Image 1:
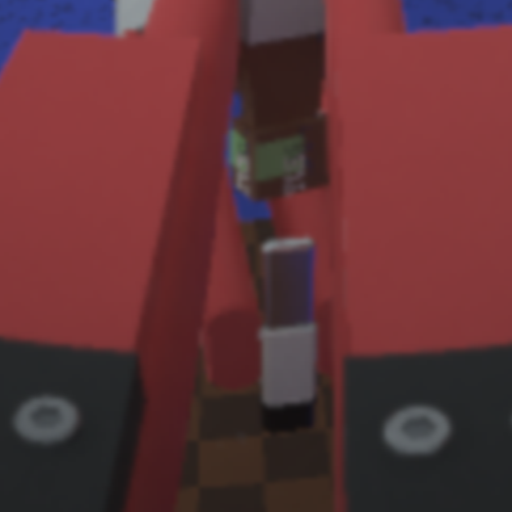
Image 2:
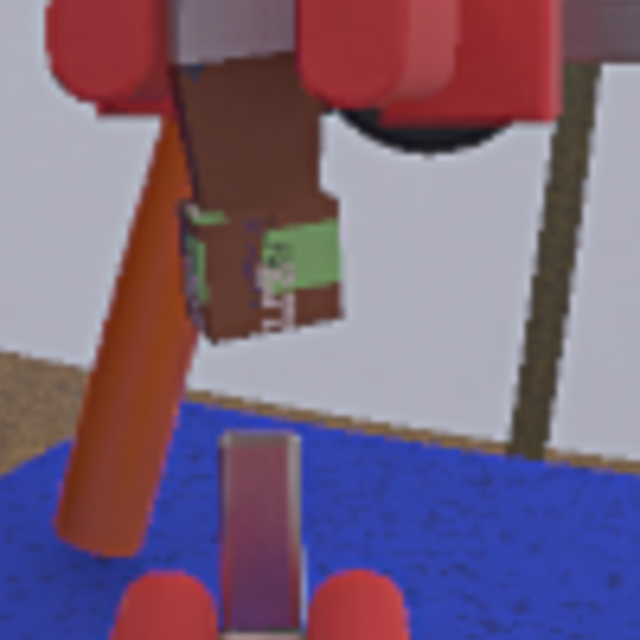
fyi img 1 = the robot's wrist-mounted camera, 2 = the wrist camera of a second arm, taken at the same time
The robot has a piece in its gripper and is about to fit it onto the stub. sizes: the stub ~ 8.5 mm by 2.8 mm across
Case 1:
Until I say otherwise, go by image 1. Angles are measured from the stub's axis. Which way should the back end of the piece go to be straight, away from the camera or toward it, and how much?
Toward the camera, 13 degrees.

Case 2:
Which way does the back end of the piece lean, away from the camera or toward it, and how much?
Away from the camera, 13 degrees.

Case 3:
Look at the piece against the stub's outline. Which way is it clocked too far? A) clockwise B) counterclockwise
B

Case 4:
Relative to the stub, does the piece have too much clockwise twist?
No.

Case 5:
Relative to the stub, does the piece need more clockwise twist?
Yes.

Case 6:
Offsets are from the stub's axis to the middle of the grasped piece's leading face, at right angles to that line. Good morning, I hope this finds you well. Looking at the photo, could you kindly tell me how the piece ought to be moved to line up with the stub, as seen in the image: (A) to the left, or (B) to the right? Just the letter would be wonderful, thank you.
B

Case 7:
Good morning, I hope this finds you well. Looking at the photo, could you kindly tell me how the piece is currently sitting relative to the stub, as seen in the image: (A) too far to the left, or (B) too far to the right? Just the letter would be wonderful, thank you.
A
